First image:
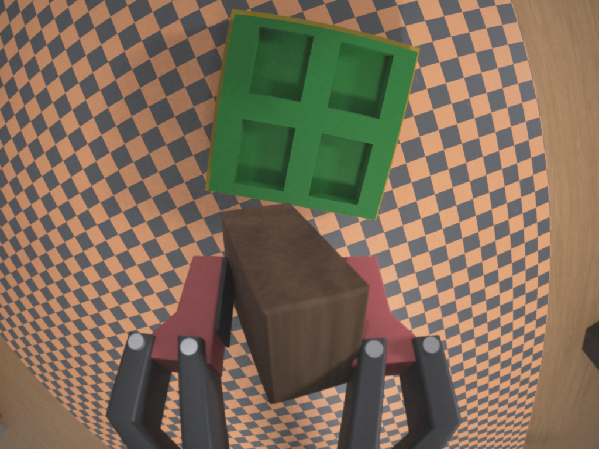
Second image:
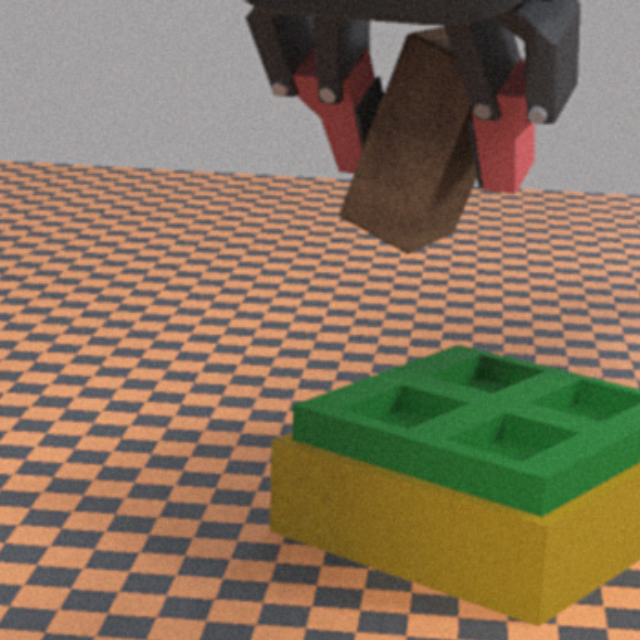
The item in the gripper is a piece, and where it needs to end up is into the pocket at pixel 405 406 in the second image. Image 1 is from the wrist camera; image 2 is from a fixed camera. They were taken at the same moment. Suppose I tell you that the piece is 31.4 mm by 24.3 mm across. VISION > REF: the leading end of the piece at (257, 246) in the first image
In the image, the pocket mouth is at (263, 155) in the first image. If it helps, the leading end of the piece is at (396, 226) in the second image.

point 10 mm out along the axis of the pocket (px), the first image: (261, 160)
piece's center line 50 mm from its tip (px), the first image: (307, 336)
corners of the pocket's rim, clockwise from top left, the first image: (242, 119), (295, 128), (283, 191), (233, 182)
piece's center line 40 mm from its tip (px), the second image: (446, 100)
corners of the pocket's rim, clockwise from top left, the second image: (338, 409), (401, 384), (470, 403), (408, 429)
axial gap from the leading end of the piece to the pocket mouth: 61 mm
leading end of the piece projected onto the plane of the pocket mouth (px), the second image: (386, 425)
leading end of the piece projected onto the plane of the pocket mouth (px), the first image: (270, 192)

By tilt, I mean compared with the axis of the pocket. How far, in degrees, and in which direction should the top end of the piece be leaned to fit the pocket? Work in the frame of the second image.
18.0° to the left

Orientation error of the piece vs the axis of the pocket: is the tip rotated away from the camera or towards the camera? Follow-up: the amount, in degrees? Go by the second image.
away, 8.9°

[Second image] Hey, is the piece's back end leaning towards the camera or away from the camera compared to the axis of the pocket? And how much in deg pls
towards, 8.9°

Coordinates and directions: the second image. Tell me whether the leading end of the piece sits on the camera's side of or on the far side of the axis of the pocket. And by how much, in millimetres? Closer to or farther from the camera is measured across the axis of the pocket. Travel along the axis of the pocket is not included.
camera's side, 19 mm

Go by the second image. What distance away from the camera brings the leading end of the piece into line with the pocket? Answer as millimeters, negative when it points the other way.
+19

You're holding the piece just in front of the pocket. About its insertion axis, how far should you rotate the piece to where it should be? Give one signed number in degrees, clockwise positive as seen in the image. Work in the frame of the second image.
+10.9°

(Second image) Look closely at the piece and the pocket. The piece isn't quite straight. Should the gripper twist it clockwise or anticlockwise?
clockwise

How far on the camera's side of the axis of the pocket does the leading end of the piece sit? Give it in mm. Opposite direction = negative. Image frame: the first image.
-18

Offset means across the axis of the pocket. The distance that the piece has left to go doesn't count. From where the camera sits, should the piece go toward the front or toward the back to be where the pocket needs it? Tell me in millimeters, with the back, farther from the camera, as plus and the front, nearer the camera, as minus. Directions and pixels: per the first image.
-18 mm
